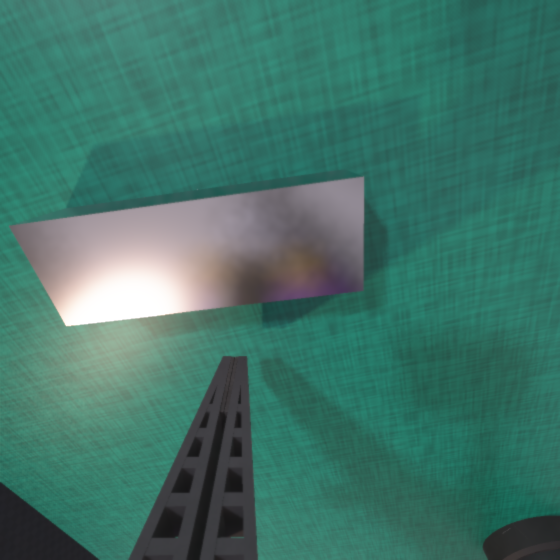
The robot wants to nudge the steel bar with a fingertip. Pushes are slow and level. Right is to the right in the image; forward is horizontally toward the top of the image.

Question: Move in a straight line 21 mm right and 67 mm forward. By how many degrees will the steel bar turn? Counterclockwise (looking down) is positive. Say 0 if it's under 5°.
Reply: 28

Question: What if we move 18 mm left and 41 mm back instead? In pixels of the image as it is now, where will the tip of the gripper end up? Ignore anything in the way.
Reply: (208, 424)

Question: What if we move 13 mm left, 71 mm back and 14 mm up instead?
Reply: (218, 481)

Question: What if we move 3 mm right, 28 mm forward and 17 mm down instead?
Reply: (242, 302)

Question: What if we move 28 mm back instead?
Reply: (239, 407)
